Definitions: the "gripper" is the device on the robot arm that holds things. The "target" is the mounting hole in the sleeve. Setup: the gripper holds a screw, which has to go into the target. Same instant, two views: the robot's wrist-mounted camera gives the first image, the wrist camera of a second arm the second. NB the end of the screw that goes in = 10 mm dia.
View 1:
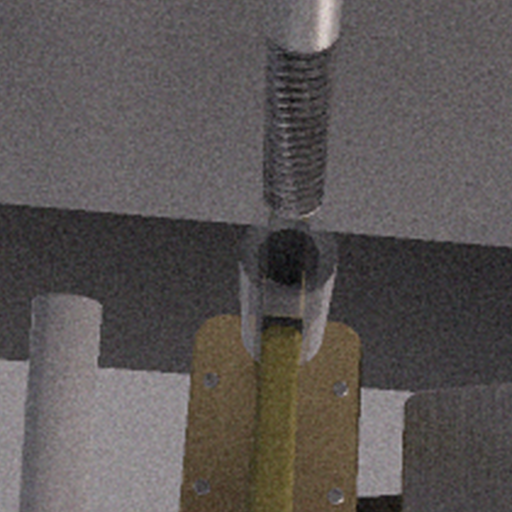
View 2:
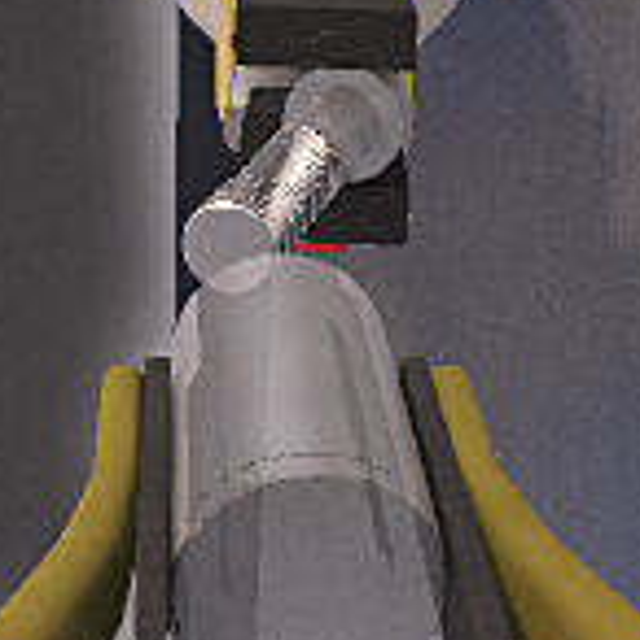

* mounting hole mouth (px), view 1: x=289, y=252
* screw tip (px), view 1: x=292, y=198
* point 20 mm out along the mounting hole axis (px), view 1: x=293, y=196
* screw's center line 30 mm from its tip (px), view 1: x=303, y=24
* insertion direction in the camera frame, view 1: [0.01, 0.25, 0.97]
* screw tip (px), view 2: x=227, y=249
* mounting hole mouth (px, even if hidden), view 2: x=279, y=353
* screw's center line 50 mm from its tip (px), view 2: x=343, y=122
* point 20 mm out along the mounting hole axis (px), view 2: x=267, y=268
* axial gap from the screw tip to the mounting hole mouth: 25.9 mm
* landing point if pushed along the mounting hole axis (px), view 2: x=235, y=355
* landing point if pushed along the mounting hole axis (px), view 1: x=286, y=270

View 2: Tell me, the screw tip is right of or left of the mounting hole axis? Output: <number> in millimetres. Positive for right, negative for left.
-3.7

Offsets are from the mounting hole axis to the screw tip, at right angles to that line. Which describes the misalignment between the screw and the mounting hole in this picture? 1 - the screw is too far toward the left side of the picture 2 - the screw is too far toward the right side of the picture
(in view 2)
1

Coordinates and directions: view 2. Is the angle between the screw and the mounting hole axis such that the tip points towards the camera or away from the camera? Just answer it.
towards

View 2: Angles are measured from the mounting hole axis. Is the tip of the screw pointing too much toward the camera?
Yes

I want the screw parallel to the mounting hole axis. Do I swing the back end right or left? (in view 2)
left

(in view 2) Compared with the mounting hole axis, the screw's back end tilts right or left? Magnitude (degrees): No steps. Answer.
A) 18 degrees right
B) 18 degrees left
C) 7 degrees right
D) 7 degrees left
A
